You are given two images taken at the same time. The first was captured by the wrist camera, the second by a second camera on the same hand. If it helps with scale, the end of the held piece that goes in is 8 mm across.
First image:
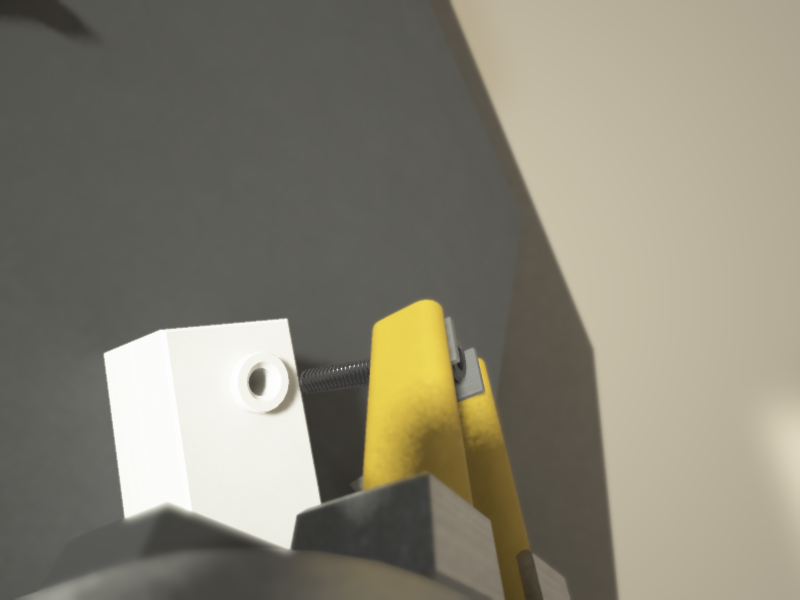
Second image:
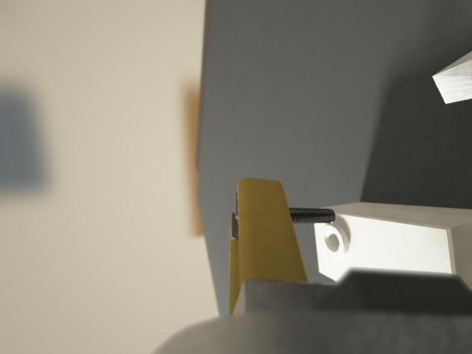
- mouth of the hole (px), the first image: (264, 381)
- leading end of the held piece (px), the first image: (307, 381)
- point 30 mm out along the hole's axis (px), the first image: (336, 367)
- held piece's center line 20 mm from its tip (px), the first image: (358, 373)
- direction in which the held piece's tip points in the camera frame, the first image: [-0.88, 0.21, 0.42]
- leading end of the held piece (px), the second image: (330, 215)
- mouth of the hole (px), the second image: (331, 241)
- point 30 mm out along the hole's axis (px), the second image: (283, 251)
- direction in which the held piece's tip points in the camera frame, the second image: [0.94, 0.07, 0.32]
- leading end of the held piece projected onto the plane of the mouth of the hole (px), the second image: (333, 215)
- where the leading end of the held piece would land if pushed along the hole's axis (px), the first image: (304, 382)

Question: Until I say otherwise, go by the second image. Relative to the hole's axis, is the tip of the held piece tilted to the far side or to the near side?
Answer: far side

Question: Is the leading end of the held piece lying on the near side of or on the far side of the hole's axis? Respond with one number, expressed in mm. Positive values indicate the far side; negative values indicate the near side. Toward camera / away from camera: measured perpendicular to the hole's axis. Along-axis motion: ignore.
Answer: -7.5

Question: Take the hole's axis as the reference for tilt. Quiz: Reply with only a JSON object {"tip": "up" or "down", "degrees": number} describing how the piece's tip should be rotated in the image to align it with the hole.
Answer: {"tip": "up", "degrees": 7.6}

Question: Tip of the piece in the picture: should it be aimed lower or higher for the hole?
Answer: higher

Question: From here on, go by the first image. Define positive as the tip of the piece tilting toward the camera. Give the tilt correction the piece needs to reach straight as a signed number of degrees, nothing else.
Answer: -8.5

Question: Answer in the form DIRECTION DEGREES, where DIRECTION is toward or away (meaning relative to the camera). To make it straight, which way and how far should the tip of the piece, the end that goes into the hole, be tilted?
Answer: away 8.5
